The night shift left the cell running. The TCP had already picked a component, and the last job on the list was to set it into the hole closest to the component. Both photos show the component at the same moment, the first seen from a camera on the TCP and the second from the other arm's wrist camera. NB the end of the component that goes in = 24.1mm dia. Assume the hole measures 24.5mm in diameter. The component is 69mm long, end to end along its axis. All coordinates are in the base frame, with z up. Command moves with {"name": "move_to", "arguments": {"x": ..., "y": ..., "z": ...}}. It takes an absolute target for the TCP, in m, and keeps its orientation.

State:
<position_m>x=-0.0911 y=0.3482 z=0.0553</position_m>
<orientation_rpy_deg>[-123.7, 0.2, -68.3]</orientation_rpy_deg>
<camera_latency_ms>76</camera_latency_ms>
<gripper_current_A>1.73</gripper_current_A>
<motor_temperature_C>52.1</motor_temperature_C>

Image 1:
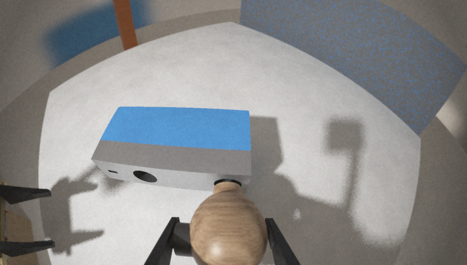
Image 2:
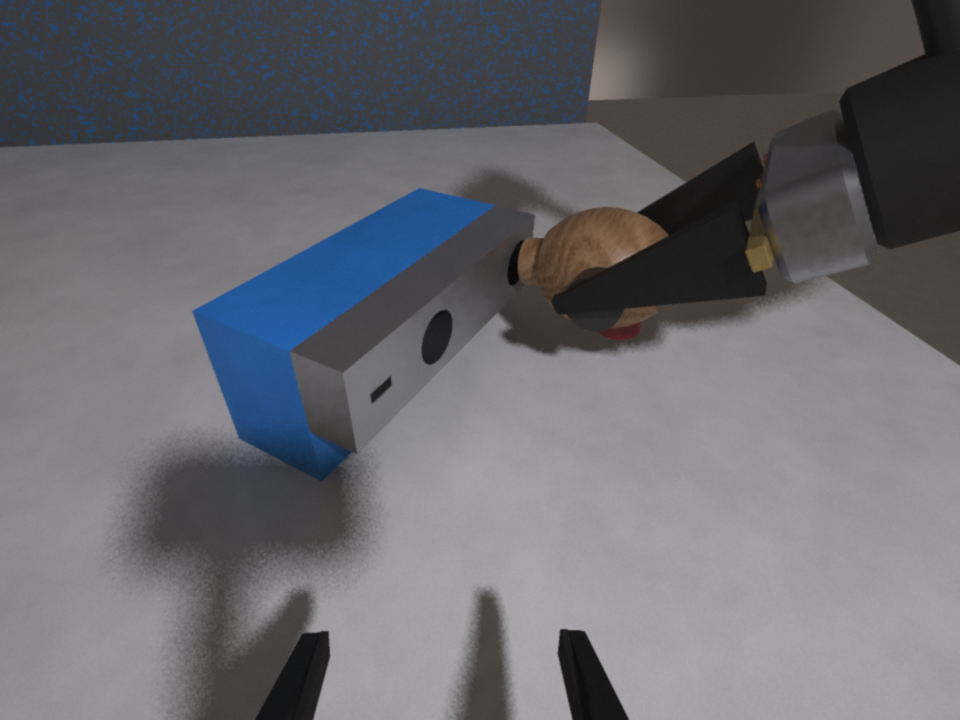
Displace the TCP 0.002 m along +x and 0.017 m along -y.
{"name": "move_to", "arguments": {"x": -0.0891, "y": 0.3312, "z": 0.0553}}
